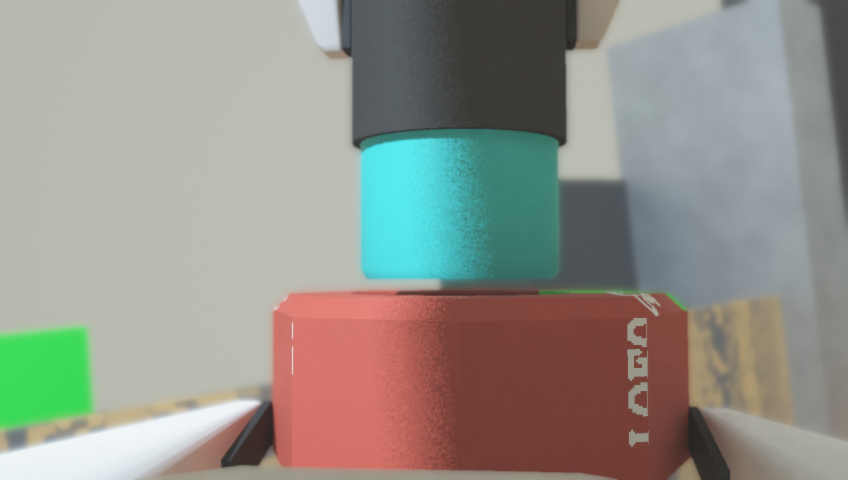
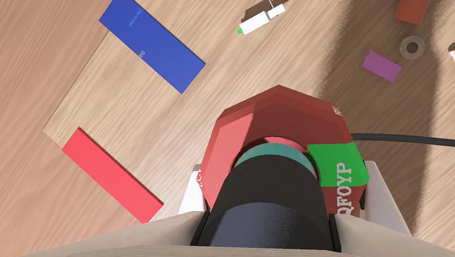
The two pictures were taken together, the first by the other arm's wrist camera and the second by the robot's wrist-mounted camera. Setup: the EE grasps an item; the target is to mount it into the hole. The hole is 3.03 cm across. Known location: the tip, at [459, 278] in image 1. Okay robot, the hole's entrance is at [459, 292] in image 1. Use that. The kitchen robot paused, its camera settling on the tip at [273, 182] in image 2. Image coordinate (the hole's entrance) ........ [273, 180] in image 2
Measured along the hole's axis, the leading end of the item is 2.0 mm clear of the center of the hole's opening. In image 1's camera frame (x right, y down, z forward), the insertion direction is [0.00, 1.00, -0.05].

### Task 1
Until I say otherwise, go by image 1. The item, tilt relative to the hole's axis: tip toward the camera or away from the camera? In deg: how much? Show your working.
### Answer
If it were straight, the item would be seen about 89° from end-on
It's seen about 89° from end-on
Its rear end leans 89 - 89 = 0°
Answer: 0°
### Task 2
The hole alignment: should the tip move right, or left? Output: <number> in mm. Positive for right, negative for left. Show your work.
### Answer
Tip at [459, 278], hole at [459, 292]
Gap along the axis ≈ 2.0 mm
Pushed straight in, it lands at [459, 292]
Its miss has a component of 0.0 px left
Scale that way ≈ 6.98 px/mm
Offset = 0.0 / 6.98 = 0.0 mm
Answer: 0.0
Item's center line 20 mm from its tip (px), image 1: [459, 140]
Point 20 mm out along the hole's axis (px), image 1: [459, 153]
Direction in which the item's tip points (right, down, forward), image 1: [0.00, 1.00, -0.05]
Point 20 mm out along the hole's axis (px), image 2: [271, 203]
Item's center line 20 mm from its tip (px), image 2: [270, 206]
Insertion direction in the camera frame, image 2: [0.14, -0.22, 0.97]
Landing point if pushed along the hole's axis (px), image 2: [273, 180]
